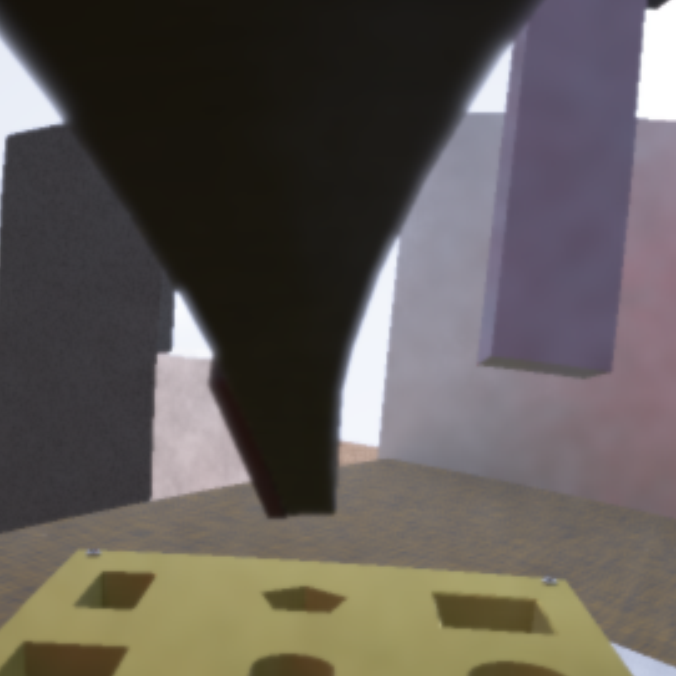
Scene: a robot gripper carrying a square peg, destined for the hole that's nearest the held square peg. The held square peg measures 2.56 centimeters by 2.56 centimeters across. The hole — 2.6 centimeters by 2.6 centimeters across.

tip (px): (541, 367)
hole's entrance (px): (492, 611)
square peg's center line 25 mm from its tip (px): (552, 259)
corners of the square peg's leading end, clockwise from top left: (476, 365), (490, 355), (611, 372), (584, 379)
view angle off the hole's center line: 72°
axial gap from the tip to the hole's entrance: 58.2 mm
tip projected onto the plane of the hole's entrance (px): (508, 615)
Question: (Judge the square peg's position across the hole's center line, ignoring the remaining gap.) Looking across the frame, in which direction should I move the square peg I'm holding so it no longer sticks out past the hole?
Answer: To the left.
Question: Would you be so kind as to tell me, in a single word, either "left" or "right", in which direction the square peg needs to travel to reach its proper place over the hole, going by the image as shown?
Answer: left
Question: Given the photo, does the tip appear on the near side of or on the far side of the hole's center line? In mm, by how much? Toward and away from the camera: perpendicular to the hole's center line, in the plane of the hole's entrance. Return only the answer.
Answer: 1.3 mm to the near side
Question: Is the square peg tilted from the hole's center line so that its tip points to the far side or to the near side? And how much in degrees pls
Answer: 8° to the near side
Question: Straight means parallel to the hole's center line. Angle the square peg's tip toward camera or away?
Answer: away
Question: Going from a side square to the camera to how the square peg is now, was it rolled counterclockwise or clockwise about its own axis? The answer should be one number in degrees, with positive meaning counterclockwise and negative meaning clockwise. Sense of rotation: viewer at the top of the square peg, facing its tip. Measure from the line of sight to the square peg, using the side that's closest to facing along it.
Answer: +10
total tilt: 8°
